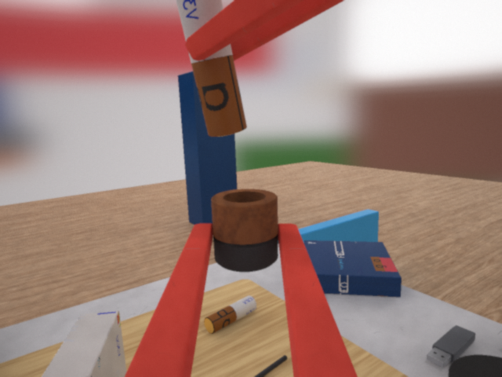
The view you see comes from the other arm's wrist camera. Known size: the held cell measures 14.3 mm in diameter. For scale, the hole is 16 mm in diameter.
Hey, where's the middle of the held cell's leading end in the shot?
(227,131)
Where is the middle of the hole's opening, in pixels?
(244,196)
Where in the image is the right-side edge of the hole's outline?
(265,195)
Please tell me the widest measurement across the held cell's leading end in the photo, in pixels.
39
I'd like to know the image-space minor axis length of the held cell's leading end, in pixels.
7
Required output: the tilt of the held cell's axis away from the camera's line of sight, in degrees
80
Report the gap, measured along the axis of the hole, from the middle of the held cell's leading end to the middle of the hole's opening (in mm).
24.1
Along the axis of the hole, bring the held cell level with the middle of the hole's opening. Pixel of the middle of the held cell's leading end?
(230,196)
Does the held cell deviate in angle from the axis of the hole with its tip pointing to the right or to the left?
right
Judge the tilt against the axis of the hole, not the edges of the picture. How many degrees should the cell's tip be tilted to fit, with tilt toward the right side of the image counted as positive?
-10°
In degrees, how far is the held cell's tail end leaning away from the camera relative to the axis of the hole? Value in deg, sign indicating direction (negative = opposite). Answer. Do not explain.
-6
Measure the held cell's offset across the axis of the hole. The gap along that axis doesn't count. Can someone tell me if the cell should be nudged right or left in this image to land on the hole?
It should be nudged right.
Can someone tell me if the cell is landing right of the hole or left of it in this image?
It's landing left of it.
